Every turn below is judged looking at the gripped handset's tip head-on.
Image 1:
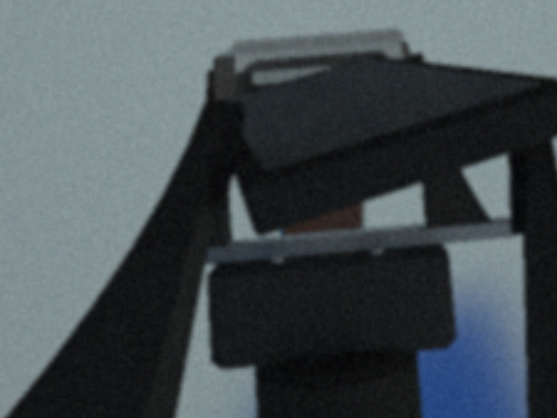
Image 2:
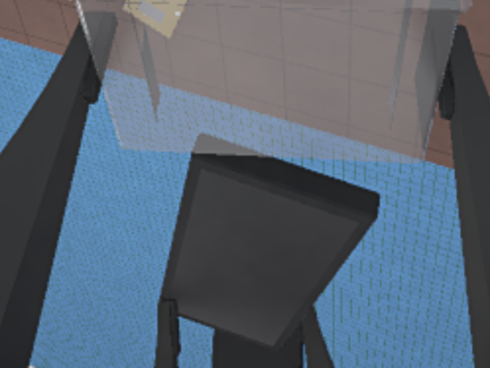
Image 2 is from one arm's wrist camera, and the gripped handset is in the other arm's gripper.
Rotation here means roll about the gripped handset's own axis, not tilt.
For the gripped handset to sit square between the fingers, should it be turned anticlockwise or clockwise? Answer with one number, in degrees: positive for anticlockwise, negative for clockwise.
18
